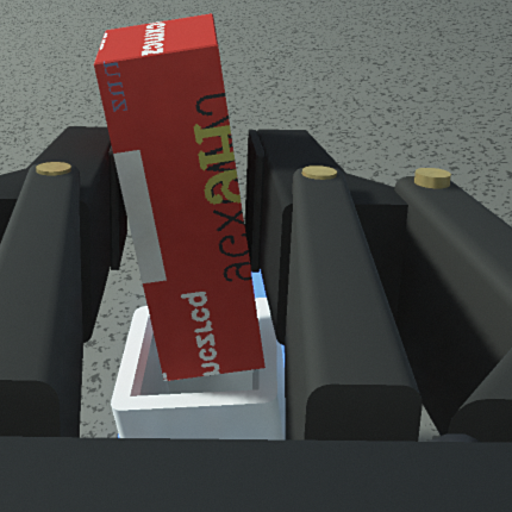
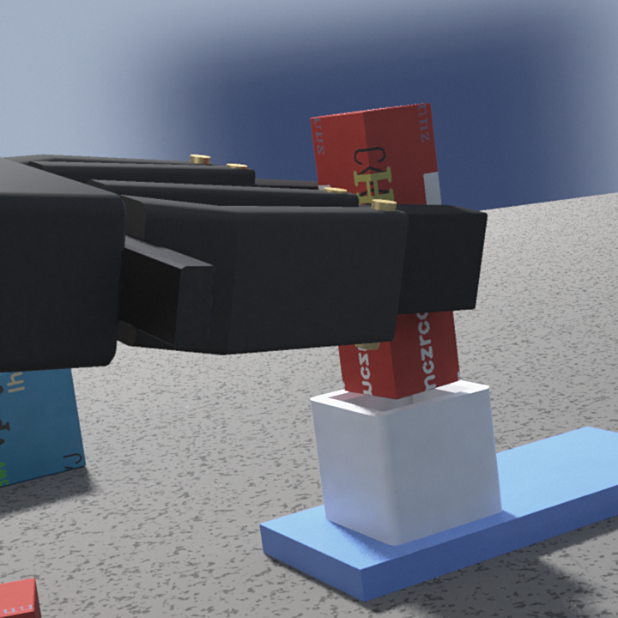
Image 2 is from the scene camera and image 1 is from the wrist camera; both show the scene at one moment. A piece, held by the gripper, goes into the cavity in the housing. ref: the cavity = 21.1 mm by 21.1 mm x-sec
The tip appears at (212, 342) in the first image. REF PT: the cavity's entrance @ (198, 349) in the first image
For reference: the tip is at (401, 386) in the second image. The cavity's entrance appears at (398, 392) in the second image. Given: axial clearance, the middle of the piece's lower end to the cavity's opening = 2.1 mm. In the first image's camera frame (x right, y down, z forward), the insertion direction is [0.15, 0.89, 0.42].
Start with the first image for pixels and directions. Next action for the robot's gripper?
Turn the piece 6 degrees clockwise, as seen from its upper end. Move the piece 2.9 mm left and 1.4 mm to the far side. Then slide it straight in.
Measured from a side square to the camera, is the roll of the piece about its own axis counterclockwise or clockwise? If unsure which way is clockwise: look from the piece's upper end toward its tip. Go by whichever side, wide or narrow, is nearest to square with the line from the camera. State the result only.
clockwise
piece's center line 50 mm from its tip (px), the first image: (169, 102)
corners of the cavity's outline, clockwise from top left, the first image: (153, 318), (253, 312), (251, 384), (137, 390)
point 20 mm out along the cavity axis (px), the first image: (182, 264)
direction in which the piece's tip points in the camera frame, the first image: [0.15, 0.89, 0.42]
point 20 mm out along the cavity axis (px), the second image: (387, 305)
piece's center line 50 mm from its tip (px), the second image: (375, 162)
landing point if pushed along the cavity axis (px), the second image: (402, 395)
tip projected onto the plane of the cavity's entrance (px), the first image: (214, 351)
